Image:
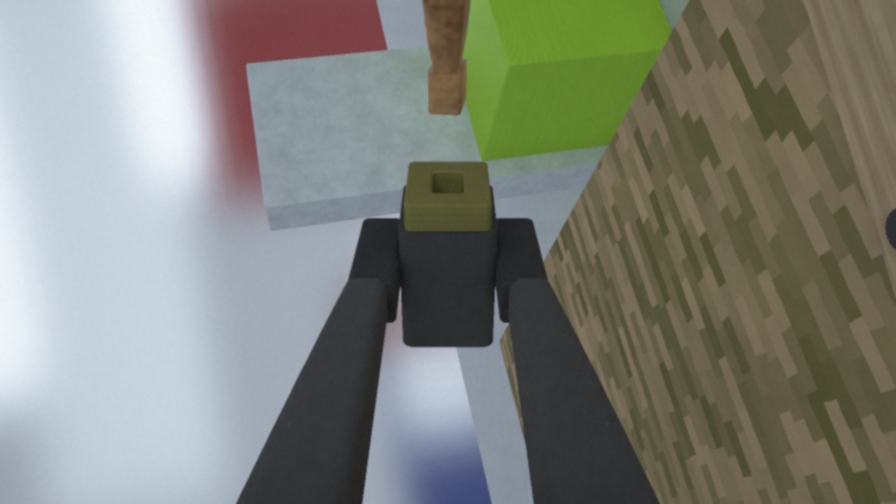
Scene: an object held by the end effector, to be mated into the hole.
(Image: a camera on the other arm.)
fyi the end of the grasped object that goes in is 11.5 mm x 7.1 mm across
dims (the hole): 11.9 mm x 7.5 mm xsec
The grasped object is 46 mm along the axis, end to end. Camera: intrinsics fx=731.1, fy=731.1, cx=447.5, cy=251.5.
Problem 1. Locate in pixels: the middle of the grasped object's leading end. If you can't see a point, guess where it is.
x=447, y=105
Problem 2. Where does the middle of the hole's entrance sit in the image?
x=448, y=181
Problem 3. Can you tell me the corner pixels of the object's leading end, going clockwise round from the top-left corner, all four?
x=435, y=96, x=466, y=98, x=460, y=115, x=428, y=114
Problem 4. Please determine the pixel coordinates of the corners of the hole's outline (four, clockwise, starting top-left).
x=432, y=171, x=463, y=171, x=464, y=192, x=431, y=192
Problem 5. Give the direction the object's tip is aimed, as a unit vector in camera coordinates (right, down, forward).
[0.00, 0.86, 0.51]
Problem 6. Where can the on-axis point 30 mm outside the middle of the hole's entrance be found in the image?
x=448, y=55
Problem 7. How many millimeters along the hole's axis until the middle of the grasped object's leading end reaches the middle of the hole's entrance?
20.9 mm
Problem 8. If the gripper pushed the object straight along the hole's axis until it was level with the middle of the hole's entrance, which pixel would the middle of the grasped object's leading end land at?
x=447, y=193
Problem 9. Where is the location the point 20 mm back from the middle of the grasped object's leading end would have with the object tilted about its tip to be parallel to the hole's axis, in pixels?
x=447, y=10
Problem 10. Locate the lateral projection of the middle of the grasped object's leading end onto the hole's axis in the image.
x=448, y=96
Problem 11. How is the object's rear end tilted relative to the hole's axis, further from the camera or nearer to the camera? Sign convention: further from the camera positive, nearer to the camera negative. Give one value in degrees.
0
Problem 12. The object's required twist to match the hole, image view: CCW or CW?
CCW
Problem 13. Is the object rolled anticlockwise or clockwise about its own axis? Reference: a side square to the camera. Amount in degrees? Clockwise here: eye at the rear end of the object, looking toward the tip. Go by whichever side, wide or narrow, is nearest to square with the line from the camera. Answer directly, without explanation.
Clockwise, 8°
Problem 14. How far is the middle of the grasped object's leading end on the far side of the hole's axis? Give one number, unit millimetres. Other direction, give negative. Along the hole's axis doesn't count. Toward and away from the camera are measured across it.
-6.3
